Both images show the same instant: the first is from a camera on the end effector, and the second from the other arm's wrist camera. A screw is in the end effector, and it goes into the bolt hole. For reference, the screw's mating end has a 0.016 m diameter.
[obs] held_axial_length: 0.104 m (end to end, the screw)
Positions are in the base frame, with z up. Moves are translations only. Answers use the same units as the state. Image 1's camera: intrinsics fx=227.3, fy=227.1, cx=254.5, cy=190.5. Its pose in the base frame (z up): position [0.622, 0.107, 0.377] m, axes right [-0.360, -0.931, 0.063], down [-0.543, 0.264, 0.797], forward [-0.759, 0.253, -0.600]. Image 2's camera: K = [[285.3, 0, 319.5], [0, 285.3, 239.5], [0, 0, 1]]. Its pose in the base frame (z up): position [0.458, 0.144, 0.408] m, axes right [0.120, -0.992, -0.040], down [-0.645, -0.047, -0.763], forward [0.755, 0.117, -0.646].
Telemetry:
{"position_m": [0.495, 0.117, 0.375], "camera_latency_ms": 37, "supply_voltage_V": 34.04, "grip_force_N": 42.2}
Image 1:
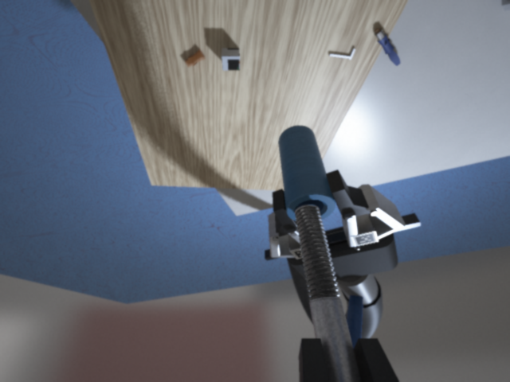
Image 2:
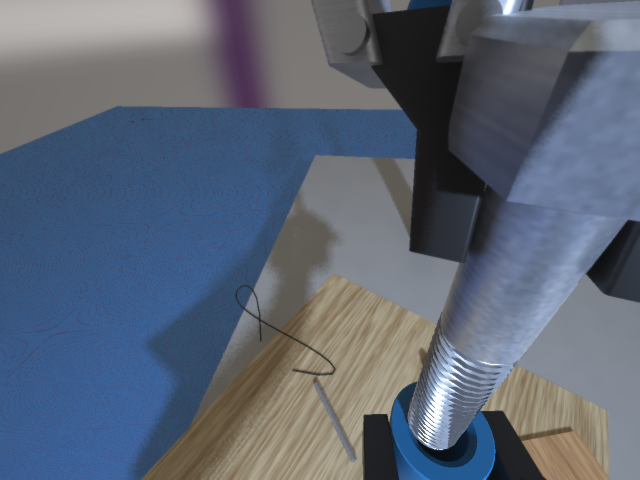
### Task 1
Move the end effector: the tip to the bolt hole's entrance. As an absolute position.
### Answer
[0.494, 0.114, 0.374]

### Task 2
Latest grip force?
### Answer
42.2 N
